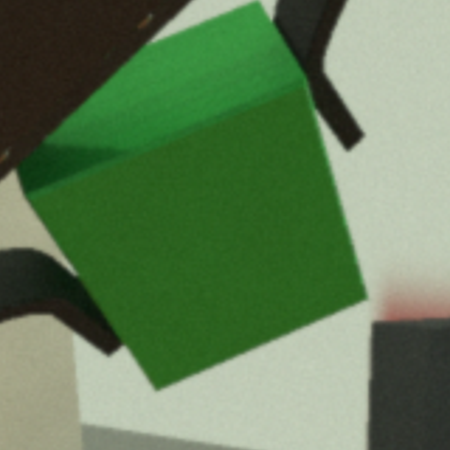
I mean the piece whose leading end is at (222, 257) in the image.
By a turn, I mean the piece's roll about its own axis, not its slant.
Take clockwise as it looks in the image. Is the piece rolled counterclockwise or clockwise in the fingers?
clockwise

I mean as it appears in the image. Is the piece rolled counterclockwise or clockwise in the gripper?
clockwise

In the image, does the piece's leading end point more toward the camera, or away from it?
toward

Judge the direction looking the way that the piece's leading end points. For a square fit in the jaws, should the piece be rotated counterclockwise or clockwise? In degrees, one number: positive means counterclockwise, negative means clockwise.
-17
